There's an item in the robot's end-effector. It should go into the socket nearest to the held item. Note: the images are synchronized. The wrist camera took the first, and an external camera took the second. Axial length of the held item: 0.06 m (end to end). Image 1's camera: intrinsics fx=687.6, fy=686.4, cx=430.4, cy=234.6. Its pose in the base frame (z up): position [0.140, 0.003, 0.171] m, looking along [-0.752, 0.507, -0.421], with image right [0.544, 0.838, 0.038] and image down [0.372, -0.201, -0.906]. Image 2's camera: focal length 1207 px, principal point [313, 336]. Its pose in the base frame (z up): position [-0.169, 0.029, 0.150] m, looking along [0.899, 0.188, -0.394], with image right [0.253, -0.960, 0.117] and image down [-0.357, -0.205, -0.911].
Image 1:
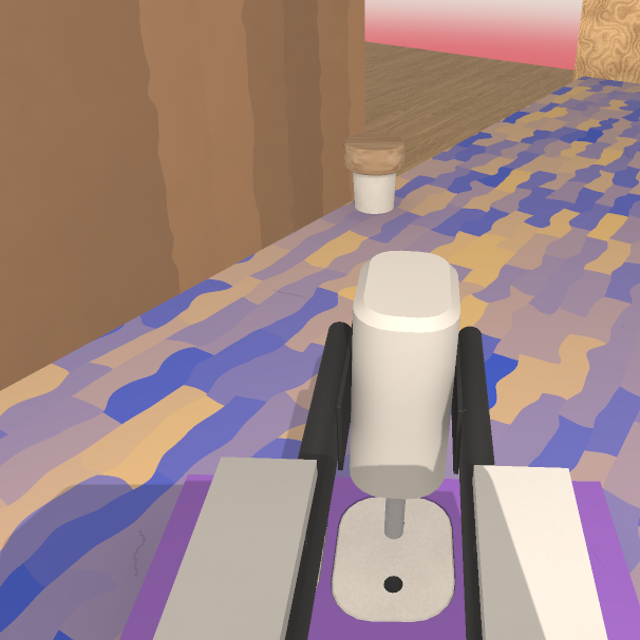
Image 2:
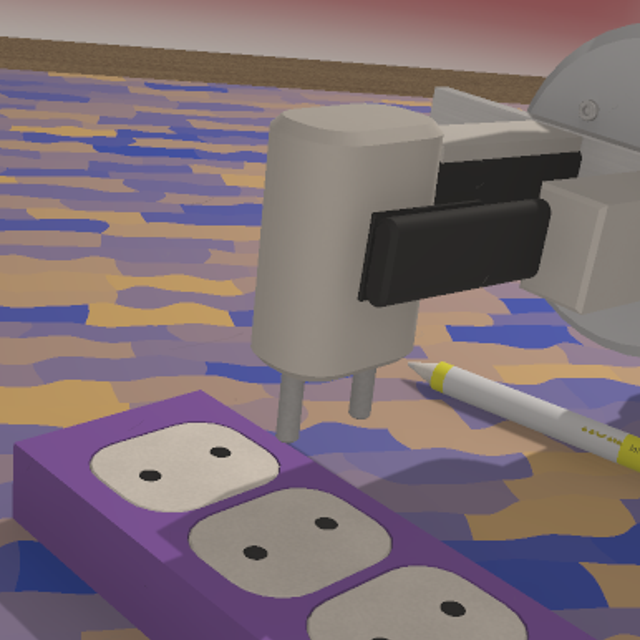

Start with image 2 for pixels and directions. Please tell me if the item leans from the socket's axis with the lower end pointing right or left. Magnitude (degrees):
1° right
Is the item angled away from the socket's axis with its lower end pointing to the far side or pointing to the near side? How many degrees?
1° to the near side
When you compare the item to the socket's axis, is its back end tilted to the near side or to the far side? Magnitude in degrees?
1° to the far side
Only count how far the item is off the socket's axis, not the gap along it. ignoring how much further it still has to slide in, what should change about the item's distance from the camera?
make it closer
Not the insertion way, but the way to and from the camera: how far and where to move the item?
3.7 mm closer to the camera
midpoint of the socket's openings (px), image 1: [394, 552]
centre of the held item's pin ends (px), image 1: [395, 500]
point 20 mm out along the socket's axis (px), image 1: [395, 495]
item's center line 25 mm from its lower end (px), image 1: [400, 418]
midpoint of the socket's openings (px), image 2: [291, 537]
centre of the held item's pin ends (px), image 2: [324, 427]
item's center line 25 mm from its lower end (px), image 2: [337, 306]
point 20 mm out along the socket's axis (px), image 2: [303, 449]
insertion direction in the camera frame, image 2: [-0.12, 0.91, 0.39]
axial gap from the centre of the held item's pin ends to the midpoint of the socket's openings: 23.4 mm
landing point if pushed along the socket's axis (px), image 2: [309, 530]
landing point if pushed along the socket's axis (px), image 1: [394, 568]
